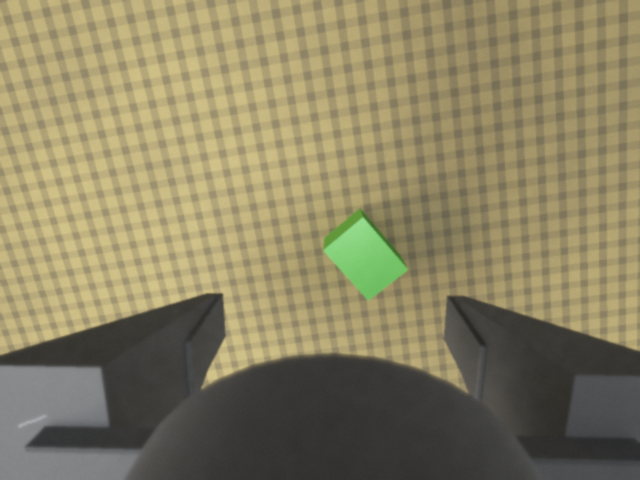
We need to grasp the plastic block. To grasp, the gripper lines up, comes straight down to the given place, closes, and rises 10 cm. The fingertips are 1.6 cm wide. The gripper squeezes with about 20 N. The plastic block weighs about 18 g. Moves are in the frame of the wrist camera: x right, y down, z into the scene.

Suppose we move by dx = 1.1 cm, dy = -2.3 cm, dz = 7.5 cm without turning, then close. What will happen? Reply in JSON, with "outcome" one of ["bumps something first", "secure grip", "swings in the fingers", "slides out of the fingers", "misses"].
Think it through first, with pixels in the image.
Open fingertips: [279, 243] and [424, 244]
Their height above the table: 1.3 cm
Way in: clear.
The fingers overlap it by 1.1 cm from their tips.
Width at the pads: 3.8 cm
Once gripped, the pads press on it about 5° from head-on.
Weight: about 18 g
Center of mass: [364, 252], 0.6 cm horizontally from the middle of where it's gripped
The pads can hold that.
Answer: {"outcome": "secure grip"}

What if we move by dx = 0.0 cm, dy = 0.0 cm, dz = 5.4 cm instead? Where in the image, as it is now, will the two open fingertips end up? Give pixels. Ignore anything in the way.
[251, 294] and [410, 295]

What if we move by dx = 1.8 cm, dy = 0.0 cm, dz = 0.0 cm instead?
[278, 314] and [499, 317]

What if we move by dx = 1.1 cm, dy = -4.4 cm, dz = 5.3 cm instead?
[275, 198] and [435, 198]

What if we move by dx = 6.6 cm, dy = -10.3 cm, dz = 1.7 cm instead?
[414, 29] and [612, 27]
